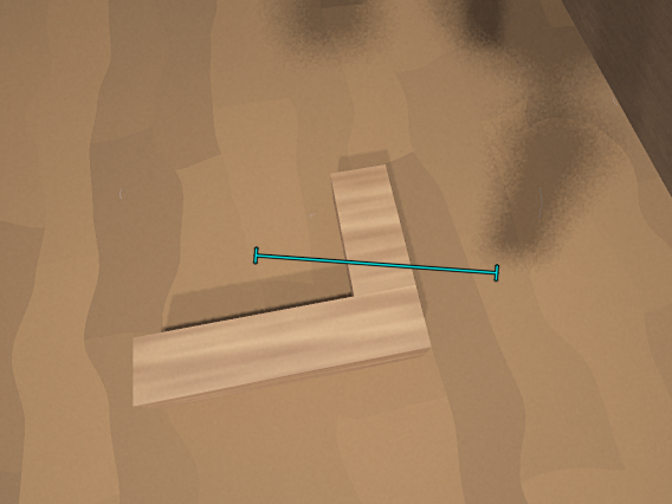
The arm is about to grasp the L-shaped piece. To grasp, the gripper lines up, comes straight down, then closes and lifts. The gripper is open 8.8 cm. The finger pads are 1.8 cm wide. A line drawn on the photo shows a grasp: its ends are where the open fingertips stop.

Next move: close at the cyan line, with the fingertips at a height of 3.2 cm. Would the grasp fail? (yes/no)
yes
